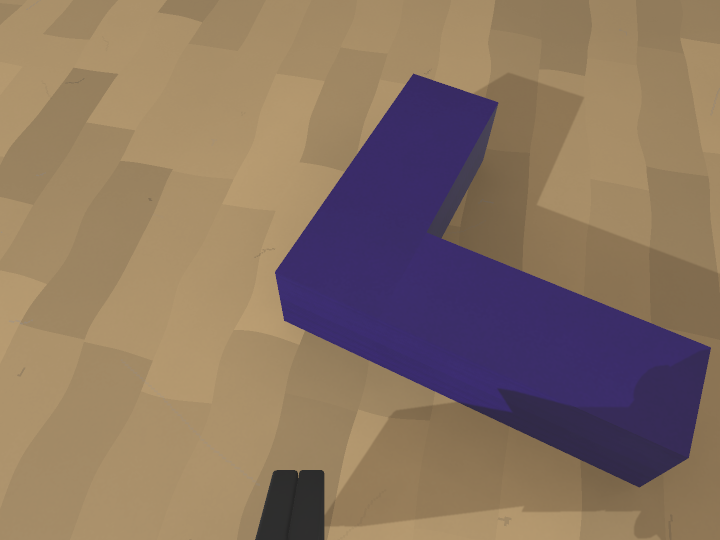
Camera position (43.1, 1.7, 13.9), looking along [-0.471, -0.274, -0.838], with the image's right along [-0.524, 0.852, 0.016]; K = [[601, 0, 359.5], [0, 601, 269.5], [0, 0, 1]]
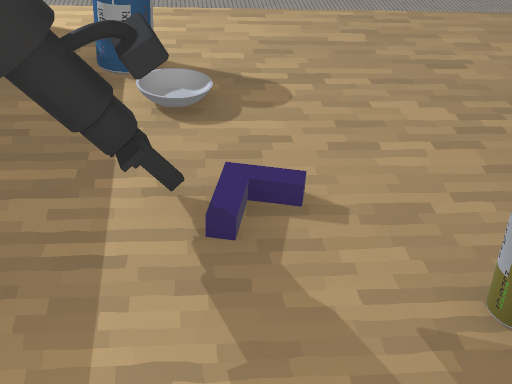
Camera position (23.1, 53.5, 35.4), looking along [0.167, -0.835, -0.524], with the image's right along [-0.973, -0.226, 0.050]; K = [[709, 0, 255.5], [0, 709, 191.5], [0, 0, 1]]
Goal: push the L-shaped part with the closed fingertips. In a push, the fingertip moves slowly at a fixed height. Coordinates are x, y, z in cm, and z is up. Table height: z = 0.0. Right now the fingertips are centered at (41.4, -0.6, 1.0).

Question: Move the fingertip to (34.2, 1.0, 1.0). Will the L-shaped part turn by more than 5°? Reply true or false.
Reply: true

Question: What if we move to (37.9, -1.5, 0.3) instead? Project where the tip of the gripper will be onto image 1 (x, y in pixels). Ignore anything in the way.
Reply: (352, 362)
